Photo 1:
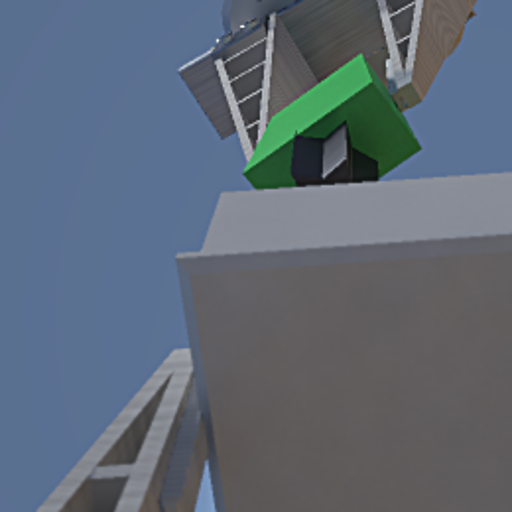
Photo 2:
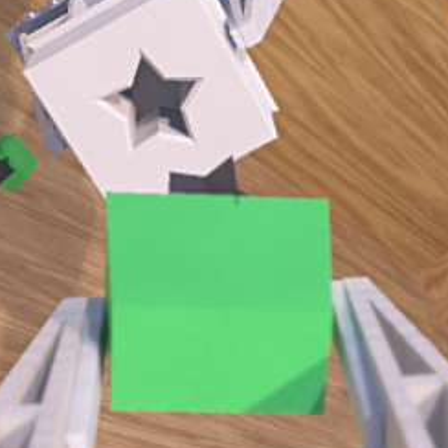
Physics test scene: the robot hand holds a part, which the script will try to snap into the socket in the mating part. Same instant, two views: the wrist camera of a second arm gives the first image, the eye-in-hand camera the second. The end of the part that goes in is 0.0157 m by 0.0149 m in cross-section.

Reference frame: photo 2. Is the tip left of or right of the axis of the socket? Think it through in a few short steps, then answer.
Tip at (212, 202), socket at (152, 106)
Gap along the axis ≈ 59.7 mm
Pushed straight in, it lands at (204, 98)
Its miss has a component of 52.4 px right
Scale that way ≈ 5.01 px/mm
Offset = 52.4 / 5.01 = 10.5 mm
So: right
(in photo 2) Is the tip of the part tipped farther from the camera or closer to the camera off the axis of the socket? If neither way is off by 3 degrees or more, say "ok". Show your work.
Tip at (212, 202)
50 mm back along its center line: (219, 346)
If it were straight, that would be at (225, 362)
The difference has a component of 15.9 px closer to the camera
At about 8.15 px/mm, that's 15.9 / 8.15 = 2.0 mm
Its rear end leans asin(2.0 / 50) = 2° that way, so its tip points farther from the camera
So: ok
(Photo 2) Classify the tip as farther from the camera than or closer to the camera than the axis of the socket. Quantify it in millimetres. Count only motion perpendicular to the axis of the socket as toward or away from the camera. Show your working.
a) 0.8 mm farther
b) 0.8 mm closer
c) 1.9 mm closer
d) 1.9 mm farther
Photo 2: tip at (212, 202), socket at (152, 106)
Photo 1: tip at (331, 201), socket at (400, 326)
Let g be the gap along the axis, d the offset away from photo 2's camera, and s the offset to the right in photo 2
s ≈ 10.5 mm
In photo 2 it looks 13.3 mm out along the axis: 0.27 g + 0.96 d - 0.08 s = 13.3
In photo 1 it looks 21.5 mm out along the axis: 0.42 g - 0.78 d - 0.46 s = 21.5
Solving: g = 59.1 mm, d = -1.9 mm
So: c
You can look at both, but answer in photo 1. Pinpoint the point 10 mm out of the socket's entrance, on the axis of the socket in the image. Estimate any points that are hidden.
(398, 293)
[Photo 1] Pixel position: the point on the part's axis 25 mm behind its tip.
(332, 153)
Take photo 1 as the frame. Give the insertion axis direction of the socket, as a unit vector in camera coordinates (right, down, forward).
[0.07, 0.41, -0.91]
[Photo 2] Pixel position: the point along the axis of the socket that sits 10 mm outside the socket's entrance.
(151, 120)
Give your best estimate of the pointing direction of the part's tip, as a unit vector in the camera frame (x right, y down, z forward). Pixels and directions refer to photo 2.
[-0.05, -0.36, 0.93]
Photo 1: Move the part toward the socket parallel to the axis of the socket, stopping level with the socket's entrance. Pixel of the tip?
(320, 360)
